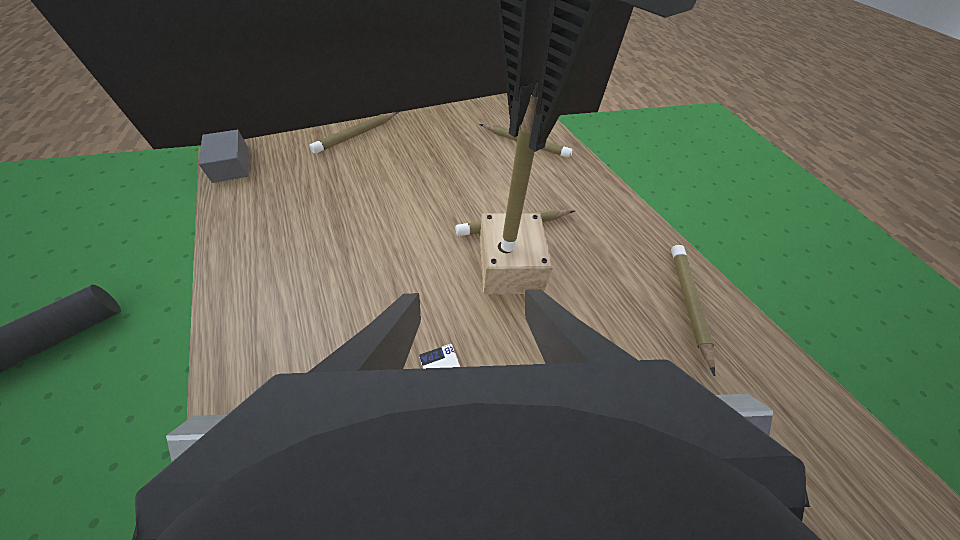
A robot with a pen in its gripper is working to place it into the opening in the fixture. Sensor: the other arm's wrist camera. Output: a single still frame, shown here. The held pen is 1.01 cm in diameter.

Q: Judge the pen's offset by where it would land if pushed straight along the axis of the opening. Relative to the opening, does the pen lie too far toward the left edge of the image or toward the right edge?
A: It lies too far toward the right edge.
